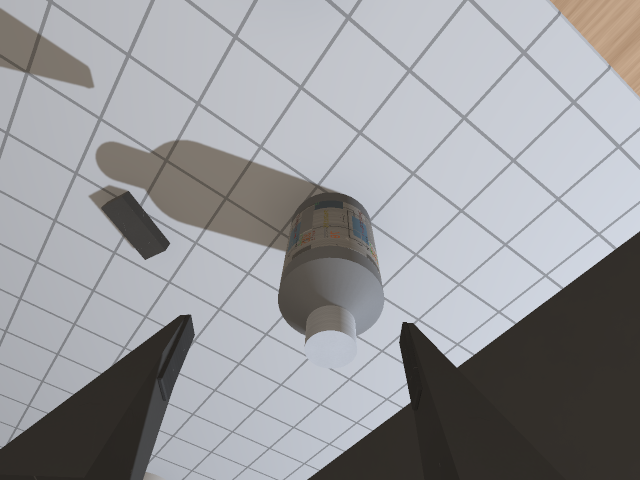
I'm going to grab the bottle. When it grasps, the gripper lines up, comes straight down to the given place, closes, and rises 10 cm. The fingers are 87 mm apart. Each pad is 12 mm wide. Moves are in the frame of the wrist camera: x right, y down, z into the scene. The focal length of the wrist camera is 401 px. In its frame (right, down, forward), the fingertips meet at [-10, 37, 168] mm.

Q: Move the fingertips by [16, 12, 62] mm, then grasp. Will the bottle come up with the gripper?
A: Yes

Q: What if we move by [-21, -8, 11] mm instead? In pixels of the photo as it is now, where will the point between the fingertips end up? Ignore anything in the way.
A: [251, 303]

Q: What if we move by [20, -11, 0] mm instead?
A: [343, 301]

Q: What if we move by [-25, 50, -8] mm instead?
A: [233, 458]

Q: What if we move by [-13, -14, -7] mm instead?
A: [262, 296]
